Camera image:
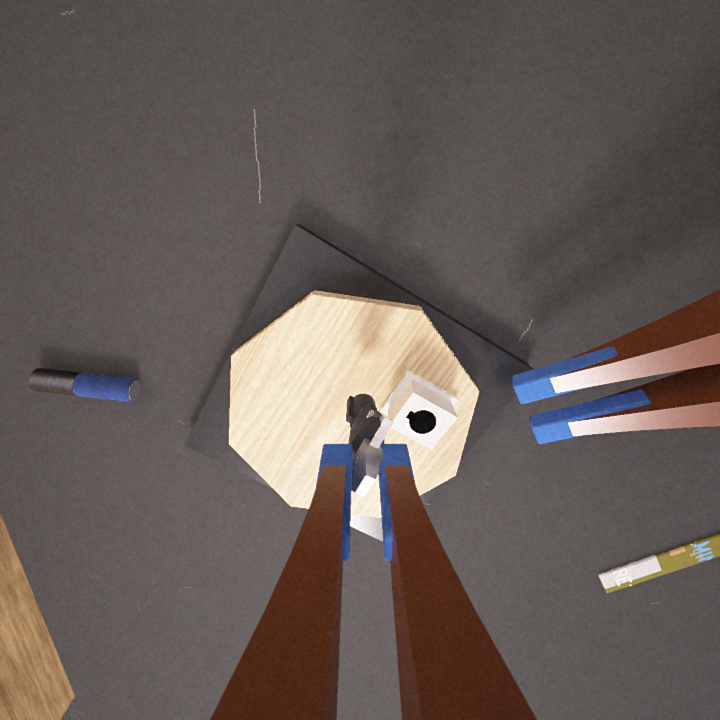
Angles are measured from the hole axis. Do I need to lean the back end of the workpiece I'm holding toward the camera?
Yes.
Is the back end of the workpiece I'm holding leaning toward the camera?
No.
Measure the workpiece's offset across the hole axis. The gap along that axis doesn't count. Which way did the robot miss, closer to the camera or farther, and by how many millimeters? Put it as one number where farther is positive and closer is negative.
-10.1 mm
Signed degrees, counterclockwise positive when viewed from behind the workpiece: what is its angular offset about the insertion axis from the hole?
+5
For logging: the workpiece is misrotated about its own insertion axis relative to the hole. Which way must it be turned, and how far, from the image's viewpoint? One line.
clockwise 5 degrees
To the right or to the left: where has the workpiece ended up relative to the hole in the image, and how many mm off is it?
To the left, 21.6 mm
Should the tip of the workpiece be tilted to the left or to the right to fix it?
The tip should be tilted to the right.
